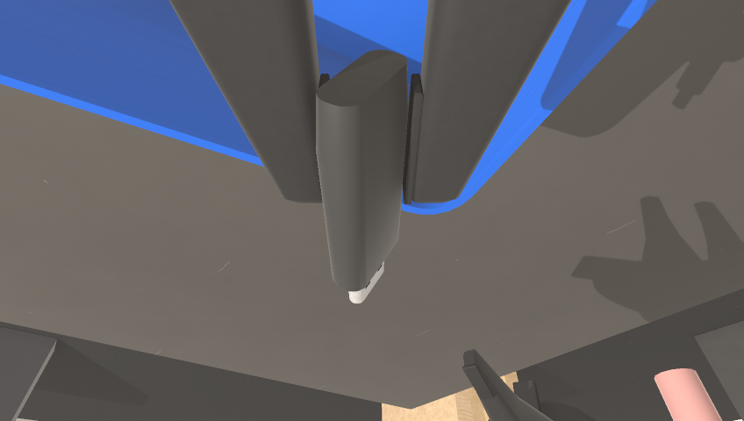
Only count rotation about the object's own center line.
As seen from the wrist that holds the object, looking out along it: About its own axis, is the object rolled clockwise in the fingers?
Yes

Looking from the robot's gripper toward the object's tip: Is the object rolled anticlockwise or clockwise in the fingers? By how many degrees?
31° clockwise

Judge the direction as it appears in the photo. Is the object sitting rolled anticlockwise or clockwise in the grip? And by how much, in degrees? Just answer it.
31° clockwise

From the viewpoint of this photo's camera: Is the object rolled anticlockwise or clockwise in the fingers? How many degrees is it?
31° clockwise
